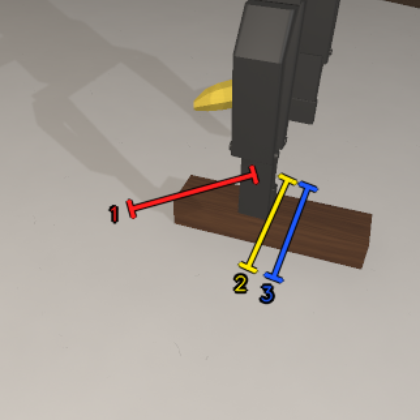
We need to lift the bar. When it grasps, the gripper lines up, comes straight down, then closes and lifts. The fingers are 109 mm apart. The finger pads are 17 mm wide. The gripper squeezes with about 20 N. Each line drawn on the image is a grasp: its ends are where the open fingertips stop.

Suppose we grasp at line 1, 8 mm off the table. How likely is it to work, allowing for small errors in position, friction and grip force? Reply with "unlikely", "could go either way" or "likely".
unlikely
